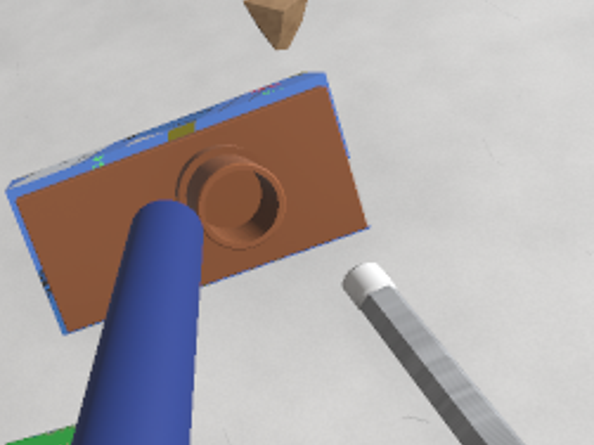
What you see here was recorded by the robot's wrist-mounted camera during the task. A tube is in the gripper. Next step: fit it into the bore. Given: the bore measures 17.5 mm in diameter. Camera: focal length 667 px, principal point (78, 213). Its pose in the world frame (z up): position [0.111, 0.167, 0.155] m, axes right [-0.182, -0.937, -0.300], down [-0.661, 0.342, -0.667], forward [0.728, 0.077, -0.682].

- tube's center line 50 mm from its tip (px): (139, 393)
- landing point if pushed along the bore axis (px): (158, 217)
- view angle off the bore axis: 18°
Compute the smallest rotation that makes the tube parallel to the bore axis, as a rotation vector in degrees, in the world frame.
[8, 10, 13]
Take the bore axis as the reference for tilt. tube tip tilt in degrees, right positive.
11
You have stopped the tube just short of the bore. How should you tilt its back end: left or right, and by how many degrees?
Right, 11°
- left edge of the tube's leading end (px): (130, 229)
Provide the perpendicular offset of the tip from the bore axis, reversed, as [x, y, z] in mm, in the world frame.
[-2.5, -19.2, -3.9]
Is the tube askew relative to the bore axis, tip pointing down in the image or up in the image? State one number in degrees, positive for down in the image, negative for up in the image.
-15
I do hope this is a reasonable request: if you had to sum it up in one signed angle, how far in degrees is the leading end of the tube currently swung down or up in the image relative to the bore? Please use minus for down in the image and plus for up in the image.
+15°
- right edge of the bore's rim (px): (278, 207)
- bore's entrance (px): (241, 207)
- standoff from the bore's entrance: 15.9 mm
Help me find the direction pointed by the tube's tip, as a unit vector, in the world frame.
[0.90, -0.27, -0.35]
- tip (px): (166, 232)
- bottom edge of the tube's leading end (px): (166, 264)
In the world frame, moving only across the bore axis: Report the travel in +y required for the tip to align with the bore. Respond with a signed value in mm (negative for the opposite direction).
-19.2
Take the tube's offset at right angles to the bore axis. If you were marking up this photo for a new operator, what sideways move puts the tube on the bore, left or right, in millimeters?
Right, 19.6 mm
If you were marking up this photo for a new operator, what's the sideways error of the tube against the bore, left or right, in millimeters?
Left, 19.6 mm
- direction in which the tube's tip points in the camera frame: [0.19, -0.45, 0.87]
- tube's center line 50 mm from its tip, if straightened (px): (211, 316)
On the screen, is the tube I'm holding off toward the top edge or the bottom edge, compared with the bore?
bottom
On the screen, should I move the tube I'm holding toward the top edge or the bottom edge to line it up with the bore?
top
